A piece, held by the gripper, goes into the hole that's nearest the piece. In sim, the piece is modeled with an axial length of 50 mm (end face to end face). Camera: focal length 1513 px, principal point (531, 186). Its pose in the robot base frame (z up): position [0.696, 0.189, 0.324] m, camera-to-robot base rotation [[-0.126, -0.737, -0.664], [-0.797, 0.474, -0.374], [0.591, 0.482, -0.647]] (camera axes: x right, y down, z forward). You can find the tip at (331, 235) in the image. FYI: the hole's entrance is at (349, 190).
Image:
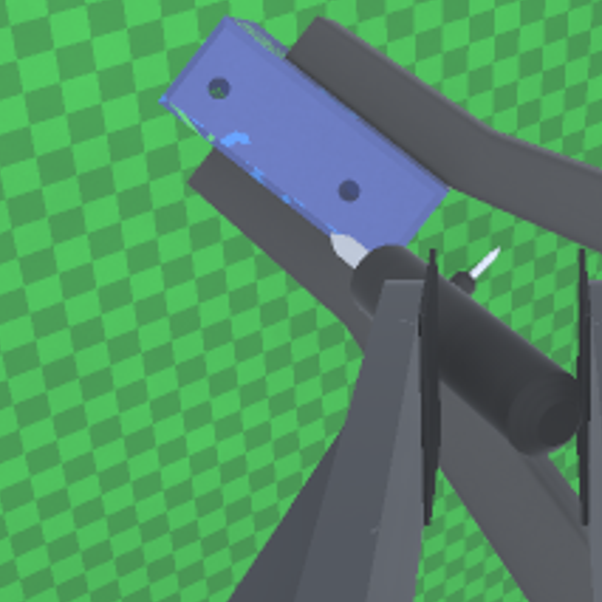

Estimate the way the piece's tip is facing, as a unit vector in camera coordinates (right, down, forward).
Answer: [-0.50, -0.30, 0.81]
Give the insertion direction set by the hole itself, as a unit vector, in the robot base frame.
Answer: [-0.61, -0.41, -0.68]
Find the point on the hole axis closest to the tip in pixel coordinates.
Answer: (324, 205)
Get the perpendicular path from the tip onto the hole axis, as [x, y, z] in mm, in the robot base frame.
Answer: [2.8, -0.9, -1.9]
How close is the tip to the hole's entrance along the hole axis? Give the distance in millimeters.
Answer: Unclear from nearly end-on: probably 11 to 32 mm. A side view would help.
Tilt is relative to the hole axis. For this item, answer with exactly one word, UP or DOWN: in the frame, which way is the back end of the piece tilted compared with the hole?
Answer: DOWN
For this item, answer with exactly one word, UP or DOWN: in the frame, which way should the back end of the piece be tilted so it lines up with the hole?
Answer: UP
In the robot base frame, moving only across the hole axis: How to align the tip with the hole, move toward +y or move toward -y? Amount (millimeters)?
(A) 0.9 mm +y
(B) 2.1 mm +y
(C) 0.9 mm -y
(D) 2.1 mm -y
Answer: C
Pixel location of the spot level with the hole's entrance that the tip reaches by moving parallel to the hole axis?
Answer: (354, 216)
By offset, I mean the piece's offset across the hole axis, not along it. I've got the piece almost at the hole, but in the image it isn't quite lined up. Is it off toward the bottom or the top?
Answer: bottom
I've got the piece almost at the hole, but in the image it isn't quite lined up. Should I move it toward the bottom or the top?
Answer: top
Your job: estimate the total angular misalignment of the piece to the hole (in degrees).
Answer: 34.2
